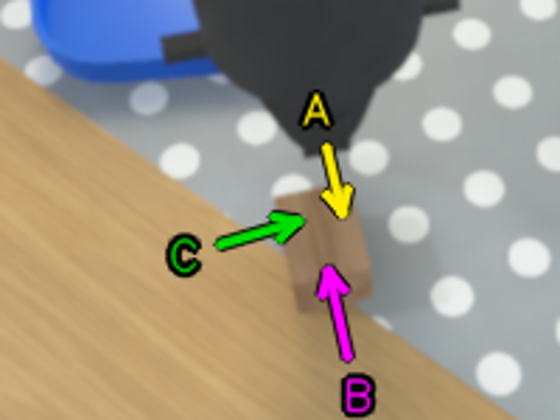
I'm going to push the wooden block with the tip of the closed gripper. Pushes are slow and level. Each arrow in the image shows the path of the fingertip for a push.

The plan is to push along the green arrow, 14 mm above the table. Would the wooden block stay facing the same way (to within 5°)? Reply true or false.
false

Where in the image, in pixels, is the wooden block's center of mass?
[324, 248]

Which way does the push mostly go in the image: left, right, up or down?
right

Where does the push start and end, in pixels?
From [220, 244] to [298, 221]
